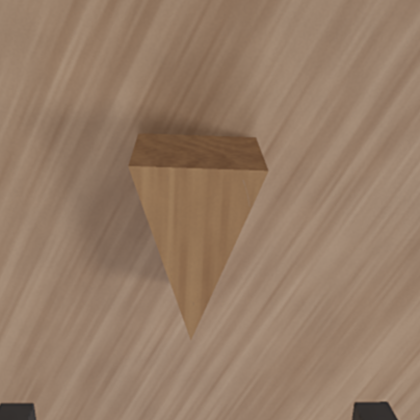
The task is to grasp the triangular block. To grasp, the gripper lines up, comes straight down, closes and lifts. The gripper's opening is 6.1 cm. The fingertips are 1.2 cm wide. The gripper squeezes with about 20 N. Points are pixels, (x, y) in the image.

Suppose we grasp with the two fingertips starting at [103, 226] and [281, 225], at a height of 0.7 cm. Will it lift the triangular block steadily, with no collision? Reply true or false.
true
